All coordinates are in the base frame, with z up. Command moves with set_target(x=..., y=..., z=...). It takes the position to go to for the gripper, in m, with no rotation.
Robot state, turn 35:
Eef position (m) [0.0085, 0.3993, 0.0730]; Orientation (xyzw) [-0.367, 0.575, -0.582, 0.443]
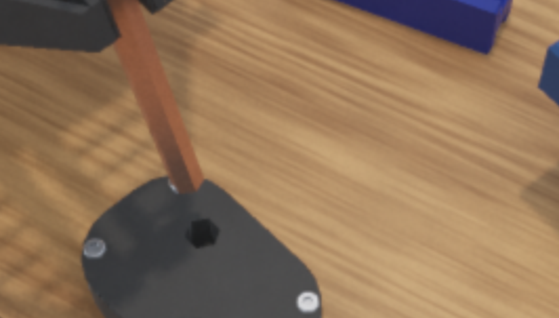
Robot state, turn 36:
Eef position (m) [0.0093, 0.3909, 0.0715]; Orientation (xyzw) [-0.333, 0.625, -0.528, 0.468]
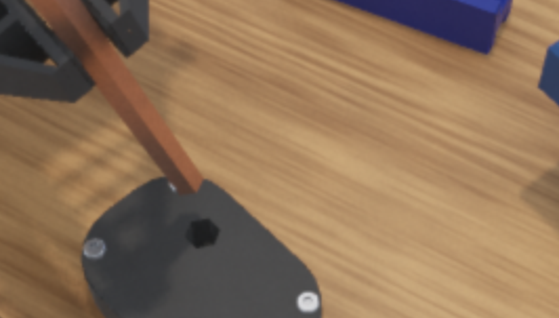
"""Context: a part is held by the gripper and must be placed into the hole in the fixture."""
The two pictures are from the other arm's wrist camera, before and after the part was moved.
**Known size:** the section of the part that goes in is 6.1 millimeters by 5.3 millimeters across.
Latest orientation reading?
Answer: [-0.333, 0.625, -0.528, 0.468]
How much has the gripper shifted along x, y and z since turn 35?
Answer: [0.0008, -0.0084, -0.0015]
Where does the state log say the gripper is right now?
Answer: [0.0093, 0.3909, 0.0715]
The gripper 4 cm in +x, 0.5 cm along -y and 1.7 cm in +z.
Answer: set_target(x=0.0493, y=0.3859, z=0.0885)
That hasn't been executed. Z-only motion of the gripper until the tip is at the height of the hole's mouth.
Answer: set_target(x=0.0093, y=0.3909, z=0.0596)
